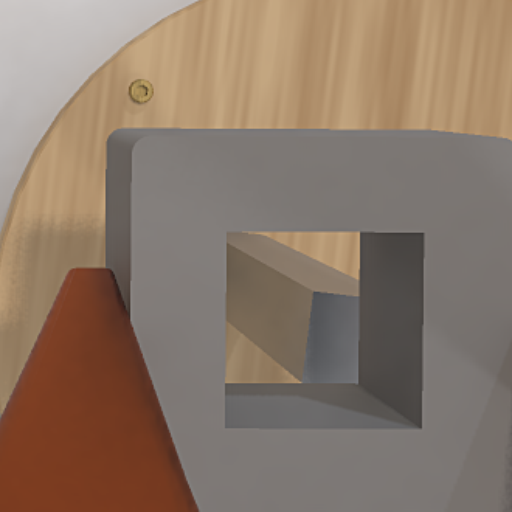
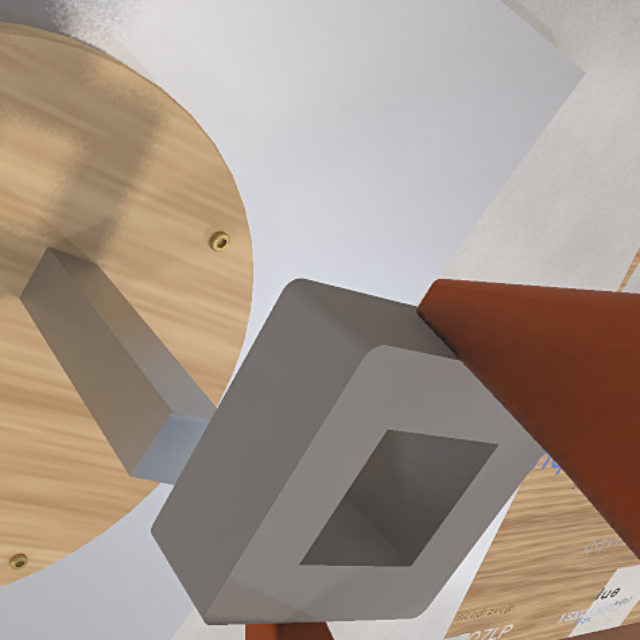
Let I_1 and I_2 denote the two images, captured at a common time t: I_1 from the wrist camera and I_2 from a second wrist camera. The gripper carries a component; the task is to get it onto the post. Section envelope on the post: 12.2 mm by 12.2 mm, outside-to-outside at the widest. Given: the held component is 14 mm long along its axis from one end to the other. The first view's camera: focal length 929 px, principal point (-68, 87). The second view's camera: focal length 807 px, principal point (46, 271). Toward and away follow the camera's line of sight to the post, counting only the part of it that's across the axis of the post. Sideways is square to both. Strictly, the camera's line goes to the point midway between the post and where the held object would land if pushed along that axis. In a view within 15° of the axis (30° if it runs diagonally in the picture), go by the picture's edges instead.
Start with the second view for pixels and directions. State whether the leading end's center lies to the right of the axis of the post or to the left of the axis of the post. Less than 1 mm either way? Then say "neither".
right
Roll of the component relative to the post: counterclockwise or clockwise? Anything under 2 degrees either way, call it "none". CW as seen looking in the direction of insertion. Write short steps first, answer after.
Across its leading end, its midline runs from (257, 539) to (404, 302)
Matched to the post, that would run from (246, 538) to (416, 306)
So it's rolled about 7° counterclockwise
Answer: counterclockwise
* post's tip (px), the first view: (353, 342)
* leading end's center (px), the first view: (273, 297)
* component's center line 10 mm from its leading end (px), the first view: (307, 319)
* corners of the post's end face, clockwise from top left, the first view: (313, 291), (405, 302), (393, 394), (301, 382)
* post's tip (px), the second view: (181, 451)
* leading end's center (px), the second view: (326, 428)
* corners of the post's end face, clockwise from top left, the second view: (172, 411), (232, 426), (190, 488), (129, 476)
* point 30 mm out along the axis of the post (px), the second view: (302, 618)
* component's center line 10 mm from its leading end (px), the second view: (376, 479)
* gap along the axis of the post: 12.4 mm
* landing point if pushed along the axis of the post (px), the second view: (273, 374)
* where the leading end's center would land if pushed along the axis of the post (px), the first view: (238, 275)
